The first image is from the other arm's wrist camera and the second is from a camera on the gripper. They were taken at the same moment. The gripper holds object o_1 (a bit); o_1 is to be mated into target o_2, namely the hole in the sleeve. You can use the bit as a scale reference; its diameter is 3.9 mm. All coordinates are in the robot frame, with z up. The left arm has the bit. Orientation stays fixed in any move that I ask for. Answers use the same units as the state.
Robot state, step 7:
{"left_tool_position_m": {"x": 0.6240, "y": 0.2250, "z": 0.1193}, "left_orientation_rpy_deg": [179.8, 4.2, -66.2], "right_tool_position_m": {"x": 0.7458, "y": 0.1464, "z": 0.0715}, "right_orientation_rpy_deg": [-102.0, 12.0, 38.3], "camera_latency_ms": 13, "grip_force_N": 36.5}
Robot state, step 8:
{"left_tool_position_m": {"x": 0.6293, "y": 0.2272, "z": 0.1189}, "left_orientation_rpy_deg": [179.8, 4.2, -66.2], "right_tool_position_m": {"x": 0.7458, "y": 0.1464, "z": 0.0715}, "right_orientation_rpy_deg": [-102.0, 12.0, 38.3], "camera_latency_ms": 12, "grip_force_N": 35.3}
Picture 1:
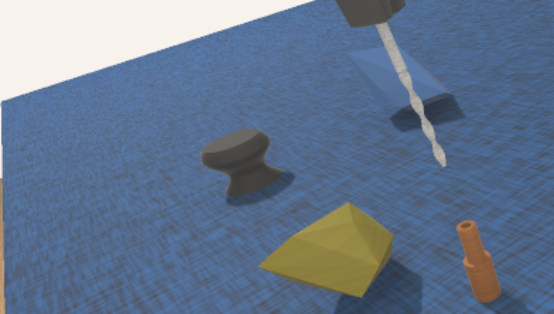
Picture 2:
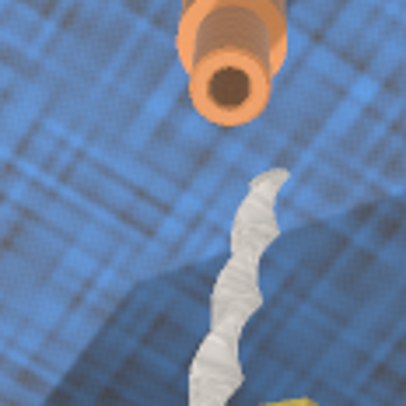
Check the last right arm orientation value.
[-102.0, 12.0, 38.3]
